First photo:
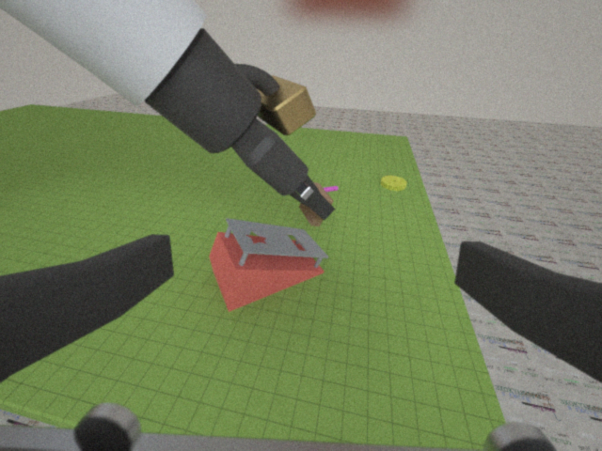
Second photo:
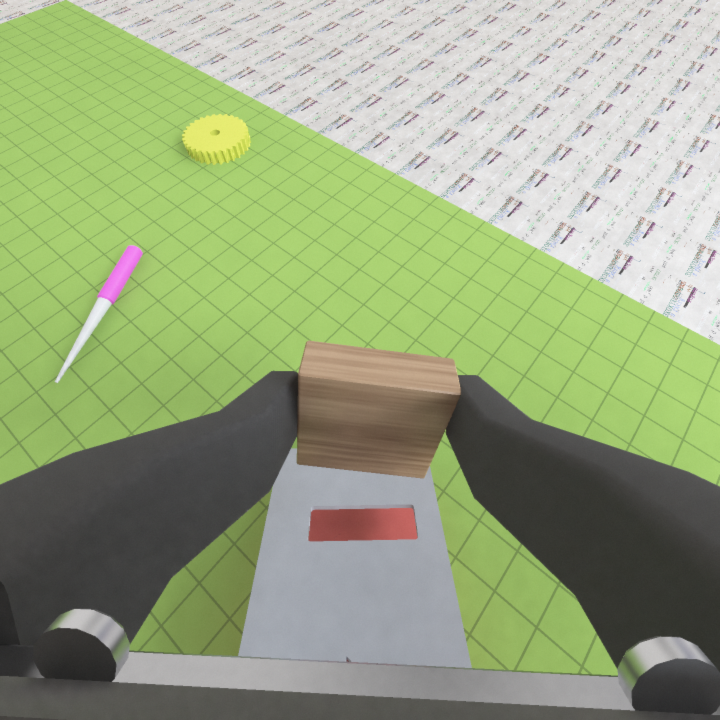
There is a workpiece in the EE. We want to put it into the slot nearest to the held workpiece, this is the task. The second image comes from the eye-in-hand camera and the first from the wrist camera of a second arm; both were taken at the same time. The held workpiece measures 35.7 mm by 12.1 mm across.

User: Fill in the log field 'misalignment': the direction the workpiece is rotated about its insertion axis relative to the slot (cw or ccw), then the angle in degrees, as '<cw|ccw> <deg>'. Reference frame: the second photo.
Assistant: cw 3

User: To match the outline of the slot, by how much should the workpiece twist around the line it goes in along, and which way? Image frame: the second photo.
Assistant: Anticlockwise, 3°.

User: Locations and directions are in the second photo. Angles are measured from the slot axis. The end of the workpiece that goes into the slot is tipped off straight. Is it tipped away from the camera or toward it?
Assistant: away

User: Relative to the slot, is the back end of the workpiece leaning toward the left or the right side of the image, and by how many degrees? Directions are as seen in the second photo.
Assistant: Toward the right side, 8 degrees

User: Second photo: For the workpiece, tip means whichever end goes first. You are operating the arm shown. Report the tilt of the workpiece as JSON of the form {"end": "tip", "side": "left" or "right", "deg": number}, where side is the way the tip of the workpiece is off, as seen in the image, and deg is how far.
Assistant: {"end": "tip", "side": "left", "deg": 8}

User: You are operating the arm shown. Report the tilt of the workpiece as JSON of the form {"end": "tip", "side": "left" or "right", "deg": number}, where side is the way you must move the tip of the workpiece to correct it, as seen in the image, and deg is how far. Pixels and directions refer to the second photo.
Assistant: {"end": "tip", "side": "right", "deg": 8}
